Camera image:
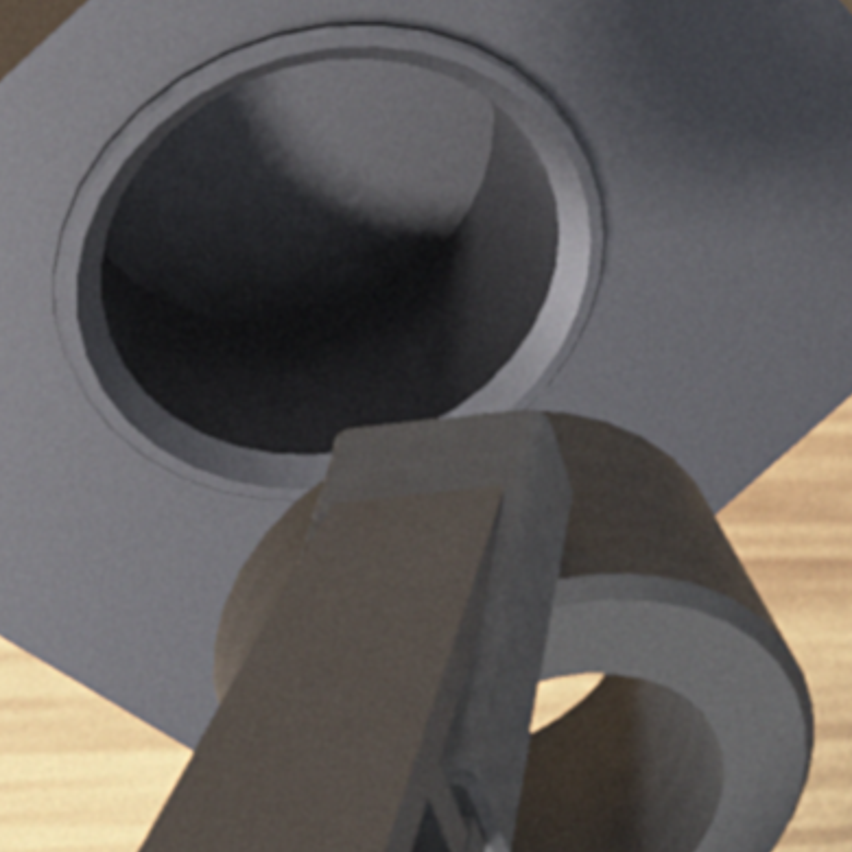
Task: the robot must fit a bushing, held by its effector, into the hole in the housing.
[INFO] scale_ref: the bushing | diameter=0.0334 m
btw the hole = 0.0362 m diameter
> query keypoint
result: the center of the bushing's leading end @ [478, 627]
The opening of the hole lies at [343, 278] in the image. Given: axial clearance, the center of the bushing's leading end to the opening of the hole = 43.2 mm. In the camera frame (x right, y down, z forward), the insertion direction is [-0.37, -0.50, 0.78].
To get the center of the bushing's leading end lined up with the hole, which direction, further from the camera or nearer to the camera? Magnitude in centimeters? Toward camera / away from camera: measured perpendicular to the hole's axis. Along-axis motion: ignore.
0.0 cm

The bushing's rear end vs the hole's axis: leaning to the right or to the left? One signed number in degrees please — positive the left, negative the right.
0.0

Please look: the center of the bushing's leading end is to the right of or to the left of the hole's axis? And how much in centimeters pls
0.0 cm
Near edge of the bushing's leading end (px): [400, 435]
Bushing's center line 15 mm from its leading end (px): [542, 786]
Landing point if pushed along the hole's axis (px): [340, 284]
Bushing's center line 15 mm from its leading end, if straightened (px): [543, 786]
